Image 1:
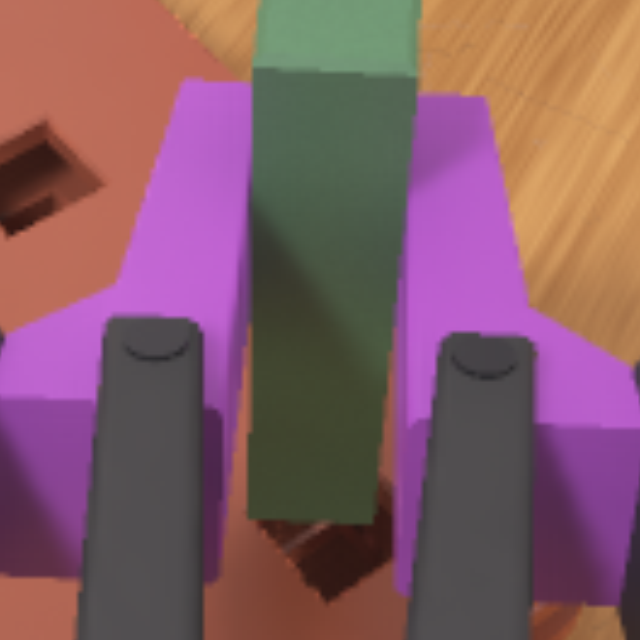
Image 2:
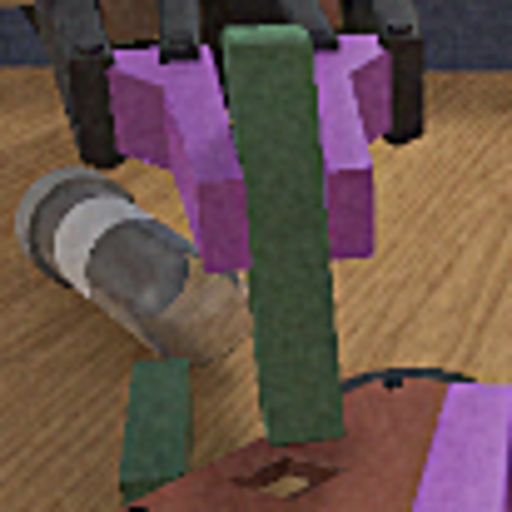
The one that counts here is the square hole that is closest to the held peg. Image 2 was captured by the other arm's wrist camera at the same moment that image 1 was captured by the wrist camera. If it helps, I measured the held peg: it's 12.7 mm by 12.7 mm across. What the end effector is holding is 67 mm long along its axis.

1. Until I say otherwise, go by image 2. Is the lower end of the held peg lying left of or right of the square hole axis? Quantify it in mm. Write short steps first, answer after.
Lower end at [302, 431], square hole at [288, 475]
Gap along the axis ≈ 8.2 mm
Pushed straight in, it lands at [306, 474]
Its miss has a component of 17.7 px right
Scale that way ≈ 5.88 px/mm
Offset = 17.7 / 5.88 = 3.0 mm
Final answer: right, 3.0 mm

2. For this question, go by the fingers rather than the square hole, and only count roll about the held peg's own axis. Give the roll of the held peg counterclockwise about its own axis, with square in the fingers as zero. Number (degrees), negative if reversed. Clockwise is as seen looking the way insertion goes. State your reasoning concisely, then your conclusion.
Across its lower end, its midline runs from [270, 435] to [334, 426]
Square in the fingers, that would run from [270, 435] to [334, 426]
So it's rolled about 0°
Final answer: 0

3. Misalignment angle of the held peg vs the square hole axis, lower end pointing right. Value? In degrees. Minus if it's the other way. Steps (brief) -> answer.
Lower end at [302, 431]
50 mm back along its center line: [276, 142]
If it were straight, that would be at [276, 142]
The difference has a component of 0.0 px left
At about 6.4 px/mm, that's 0.0 / 6.4 = 0.0 mm
Its upper end leans asin(0.0 / 50) = 0° that way
Final answer: 0

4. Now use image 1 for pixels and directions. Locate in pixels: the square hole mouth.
[338, 520]

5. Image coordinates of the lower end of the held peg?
[313, 472]

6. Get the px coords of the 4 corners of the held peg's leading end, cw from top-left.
[263, 424], [368, 430], [365, 521], [256, 516]

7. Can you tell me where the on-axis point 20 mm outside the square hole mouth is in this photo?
[346, 415]

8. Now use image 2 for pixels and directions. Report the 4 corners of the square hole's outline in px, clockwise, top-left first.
[233, 481], [285, 453], [344, 469], [292, 498]

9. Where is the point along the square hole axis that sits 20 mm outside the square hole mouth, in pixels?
[278, 367]

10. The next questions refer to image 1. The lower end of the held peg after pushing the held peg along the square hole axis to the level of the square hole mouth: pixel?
[311, 513]

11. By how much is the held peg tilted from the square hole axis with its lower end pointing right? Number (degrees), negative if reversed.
0
